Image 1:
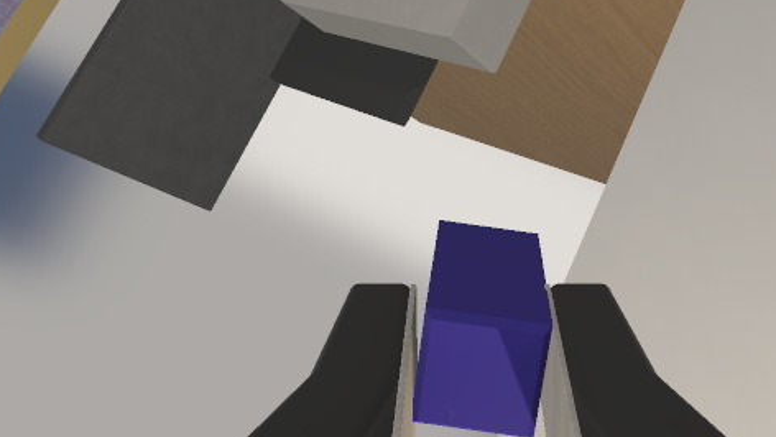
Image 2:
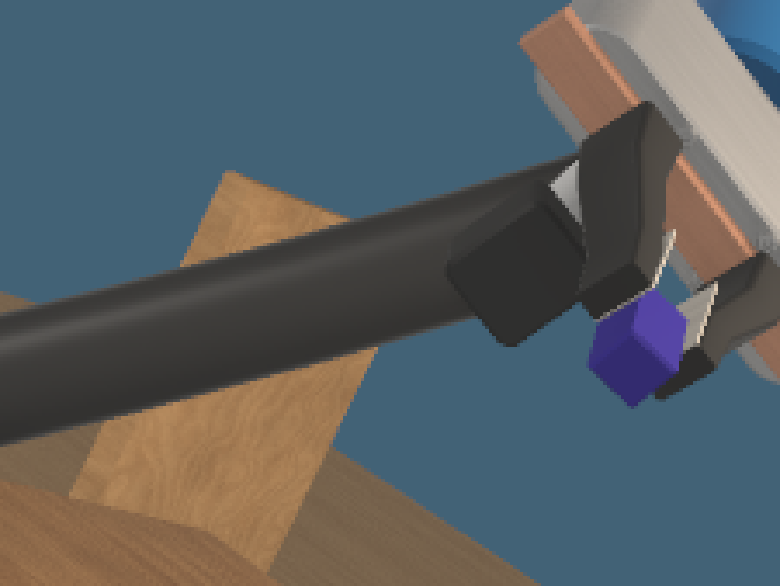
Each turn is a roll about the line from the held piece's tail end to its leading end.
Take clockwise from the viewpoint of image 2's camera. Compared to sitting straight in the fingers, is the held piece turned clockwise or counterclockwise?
Counterclockwise
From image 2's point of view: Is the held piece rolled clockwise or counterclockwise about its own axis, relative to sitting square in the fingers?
Counterclockwise
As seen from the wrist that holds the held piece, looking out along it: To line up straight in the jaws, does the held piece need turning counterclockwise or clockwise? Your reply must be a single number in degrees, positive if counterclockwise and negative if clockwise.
8
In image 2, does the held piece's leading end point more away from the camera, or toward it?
Toward
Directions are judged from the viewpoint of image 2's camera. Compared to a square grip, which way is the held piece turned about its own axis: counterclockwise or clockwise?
Counterclockwise
